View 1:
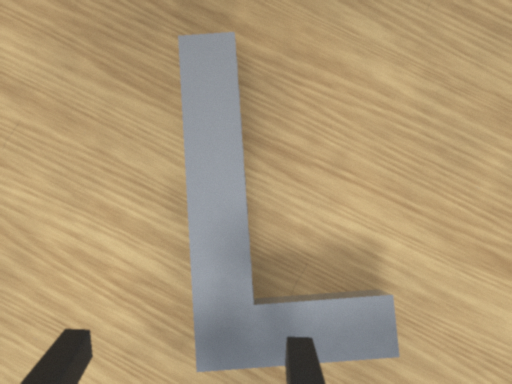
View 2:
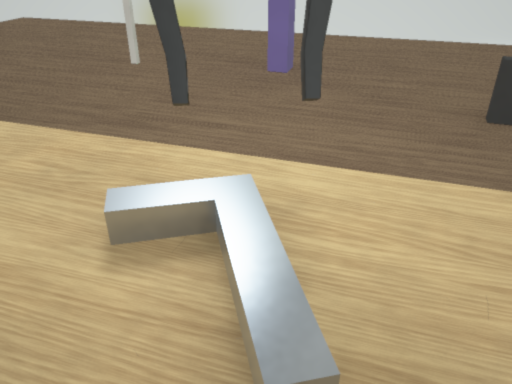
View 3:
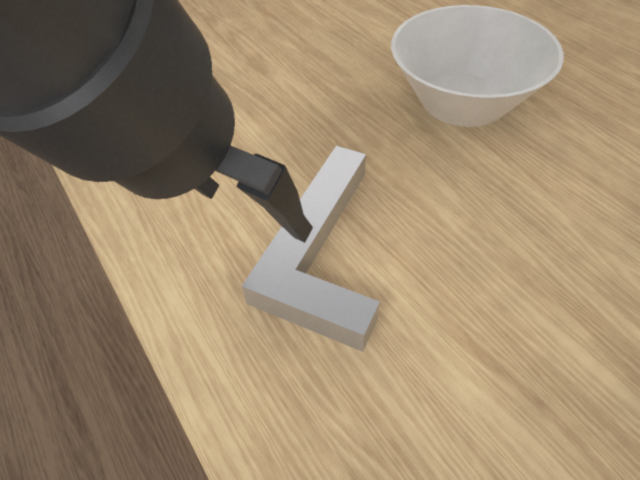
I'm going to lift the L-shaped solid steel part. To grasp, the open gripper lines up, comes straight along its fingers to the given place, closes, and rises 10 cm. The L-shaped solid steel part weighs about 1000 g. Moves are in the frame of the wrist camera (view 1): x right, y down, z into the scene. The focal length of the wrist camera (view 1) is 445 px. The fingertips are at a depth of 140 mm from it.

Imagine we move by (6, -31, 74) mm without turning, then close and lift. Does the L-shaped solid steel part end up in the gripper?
Yes

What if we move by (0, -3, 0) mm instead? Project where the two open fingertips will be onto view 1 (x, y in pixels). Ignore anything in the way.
(91, 334) and (285, 341)
